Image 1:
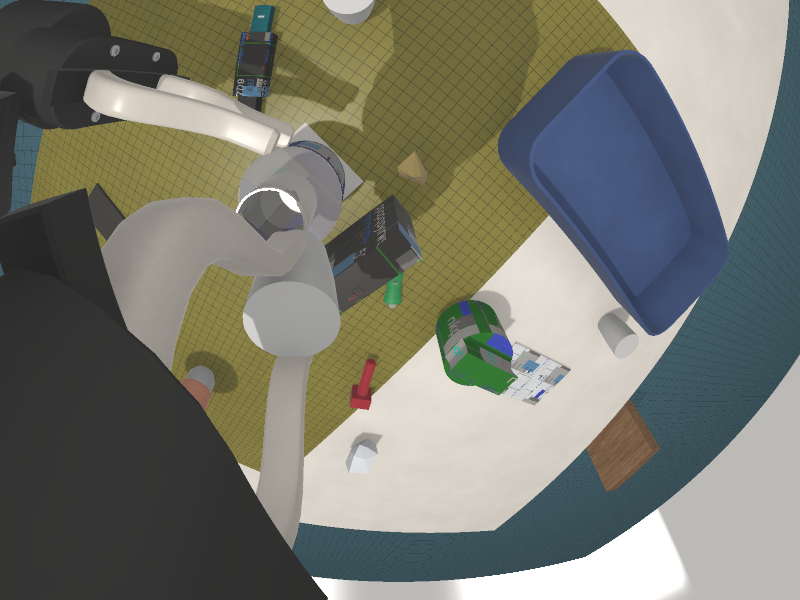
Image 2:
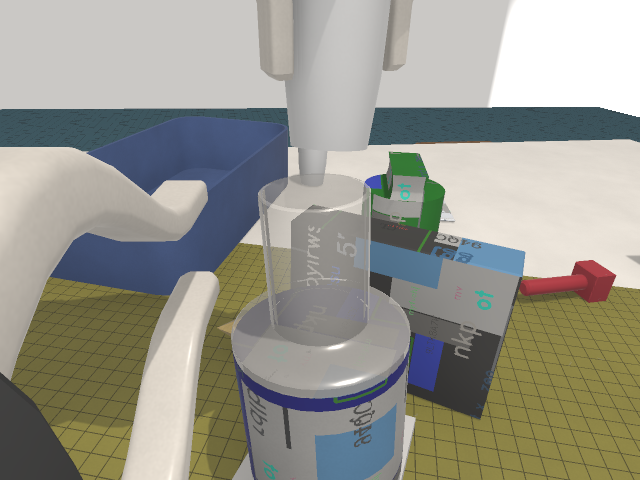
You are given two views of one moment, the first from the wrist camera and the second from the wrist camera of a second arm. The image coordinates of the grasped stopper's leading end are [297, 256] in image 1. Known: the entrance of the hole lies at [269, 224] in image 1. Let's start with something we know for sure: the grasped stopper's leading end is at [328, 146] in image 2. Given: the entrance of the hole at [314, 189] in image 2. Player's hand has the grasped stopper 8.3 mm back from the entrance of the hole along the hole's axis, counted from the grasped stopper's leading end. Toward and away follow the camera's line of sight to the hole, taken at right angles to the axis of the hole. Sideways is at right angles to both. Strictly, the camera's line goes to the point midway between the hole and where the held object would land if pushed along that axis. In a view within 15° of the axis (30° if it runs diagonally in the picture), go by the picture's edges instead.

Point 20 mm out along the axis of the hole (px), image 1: [256, 240]
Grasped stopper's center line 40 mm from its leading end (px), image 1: [291, 320]
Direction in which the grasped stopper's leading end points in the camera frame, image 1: [-0.18, -0.57, 0.80]
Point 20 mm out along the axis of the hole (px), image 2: [311, 117]
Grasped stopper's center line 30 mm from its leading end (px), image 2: [334, 39]
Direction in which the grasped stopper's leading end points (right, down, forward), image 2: [-0.05, 0.95, 0.32]
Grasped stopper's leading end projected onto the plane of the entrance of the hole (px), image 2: [329, 172]
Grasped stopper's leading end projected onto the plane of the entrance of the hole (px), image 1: [300, 248]
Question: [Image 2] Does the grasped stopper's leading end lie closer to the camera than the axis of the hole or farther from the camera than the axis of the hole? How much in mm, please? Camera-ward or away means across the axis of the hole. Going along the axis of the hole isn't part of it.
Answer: Farther, 16 mm
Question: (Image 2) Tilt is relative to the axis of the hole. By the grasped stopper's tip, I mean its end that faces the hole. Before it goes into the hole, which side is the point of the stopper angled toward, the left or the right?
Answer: It's angled toward the left.
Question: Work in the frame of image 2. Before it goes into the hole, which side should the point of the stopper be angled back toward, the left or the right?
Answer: It should be angled back toward the right.
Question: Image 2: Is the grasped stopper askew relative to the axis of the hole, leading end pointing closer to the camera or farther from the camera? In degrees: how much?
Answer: Closer, 7°
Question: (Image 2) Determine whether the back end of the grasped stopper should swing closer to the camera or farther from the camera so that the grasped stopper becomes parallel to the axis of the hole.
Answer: Closer
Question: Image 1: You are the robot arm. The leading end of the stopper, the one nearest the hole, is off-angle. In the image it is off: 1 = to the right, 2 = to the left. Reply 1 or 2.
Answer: 2
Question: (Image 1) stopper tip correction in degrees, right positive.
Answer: 8
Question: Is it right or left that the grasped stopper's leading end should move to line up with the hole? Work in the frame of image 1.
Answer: Left
